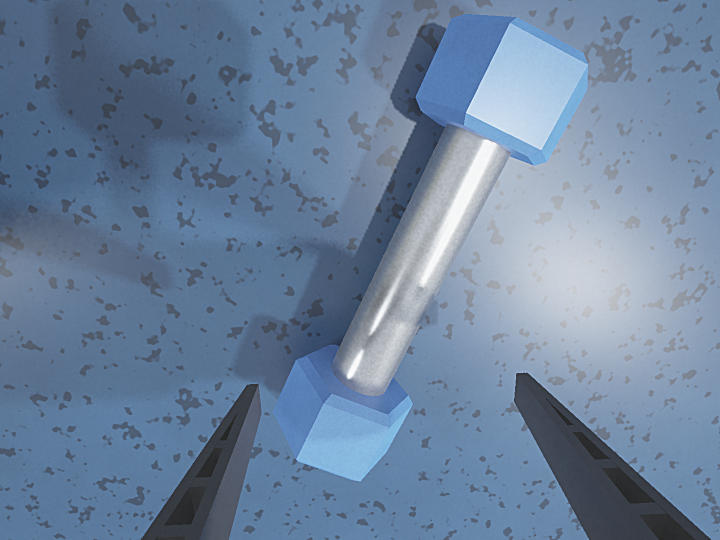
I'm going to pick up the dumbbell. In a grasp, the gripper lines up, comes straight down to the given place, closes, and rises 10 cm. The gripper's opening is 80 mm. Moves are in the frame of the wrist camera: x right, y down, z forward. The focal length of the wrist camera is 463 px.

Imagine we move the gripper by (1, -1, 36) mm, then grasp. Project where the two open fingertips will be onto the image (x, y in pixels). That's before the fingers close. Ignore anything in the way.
(283, 369) and (487, 360)

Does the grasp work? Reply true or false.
false

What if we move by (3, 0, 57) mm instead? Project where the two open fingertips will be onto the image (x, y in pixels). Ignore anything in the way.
(295, 361) and (478, 354)

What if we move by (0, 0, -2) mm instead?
(258, 400) and (517, 389)

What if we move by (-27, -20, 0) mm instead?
(173, 334) and (429, 324)

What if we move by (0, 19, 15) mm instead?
(269, 439) and (500, 429)

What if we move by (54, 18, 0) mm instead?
(433, 456) and (687, 445)

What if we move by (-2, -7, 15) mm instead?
(264, 364) and (495, 355)

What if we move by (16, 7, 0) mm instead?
(311, 420) and (566, 409)
